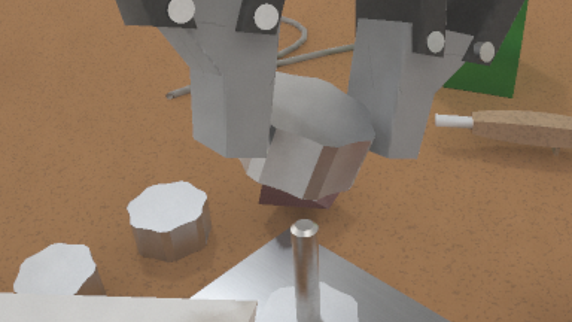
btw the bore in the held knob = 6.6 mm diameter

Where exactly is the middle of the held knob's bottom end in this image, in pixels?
x=293, y=158
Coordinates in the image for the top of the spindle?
x=304, y=224
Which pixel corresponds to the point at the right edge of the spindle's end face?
x=313, y=224
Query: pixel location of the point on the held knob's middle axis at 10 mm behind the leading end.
x=307, y=120
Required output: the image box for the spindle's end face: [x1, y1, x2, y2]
[294, 218, 313, 230]
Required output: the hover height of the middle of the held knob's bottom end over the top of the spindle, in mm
15.2 mm
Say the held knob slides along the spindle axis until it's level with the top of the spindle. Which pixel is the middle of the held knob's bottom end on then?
x=296, y=213
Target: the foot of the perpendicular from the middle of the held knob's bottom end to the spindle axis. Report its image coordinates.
x=301, y=169
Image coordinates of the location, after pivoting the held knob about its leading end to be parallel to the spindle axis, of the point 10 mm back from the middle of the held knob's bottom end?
x=291, y=118
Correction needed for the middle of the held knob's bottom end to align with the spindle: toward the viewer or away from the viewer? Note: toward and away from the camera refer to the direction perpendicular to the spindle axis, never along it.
Toward
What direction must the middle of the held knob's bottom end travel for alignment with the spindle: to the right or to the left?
Right
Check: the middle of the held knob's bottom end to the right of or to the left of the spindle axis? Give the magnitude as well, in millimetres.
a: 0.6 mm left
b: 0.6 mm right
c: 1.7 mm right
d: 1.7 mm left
d
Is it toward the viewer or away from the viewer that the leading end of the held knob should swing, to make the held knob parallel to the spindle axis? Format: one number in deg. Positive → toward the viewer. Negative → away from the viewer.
1
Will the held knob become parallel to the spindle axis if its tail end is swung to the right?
No
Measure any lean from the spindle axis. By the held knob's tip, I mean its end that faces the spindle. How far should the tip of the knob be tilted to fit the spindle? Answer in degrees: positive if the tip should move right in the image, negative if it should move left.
+19°
